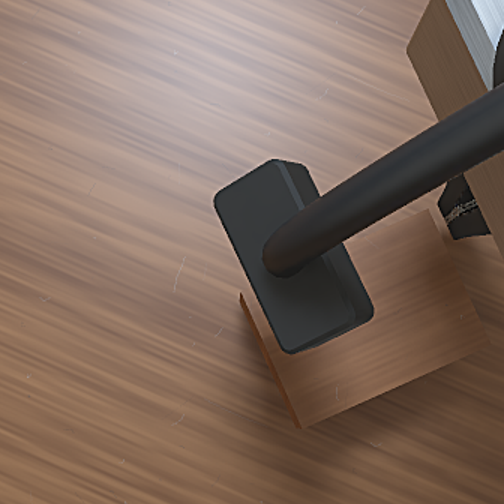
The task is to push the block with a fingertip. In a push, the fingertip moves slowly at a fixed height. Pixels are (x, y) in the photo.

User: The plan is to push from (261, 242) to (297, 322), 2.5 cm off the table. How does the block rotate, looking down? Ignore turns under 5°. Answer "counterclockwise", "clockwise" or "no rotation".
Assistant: counterclockwise

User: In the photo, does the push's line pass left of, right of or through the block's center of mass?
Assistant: Left of it

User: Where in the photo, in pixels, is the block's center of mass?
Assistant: (359, 322)

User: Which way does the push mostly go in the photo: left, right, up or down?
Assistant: down
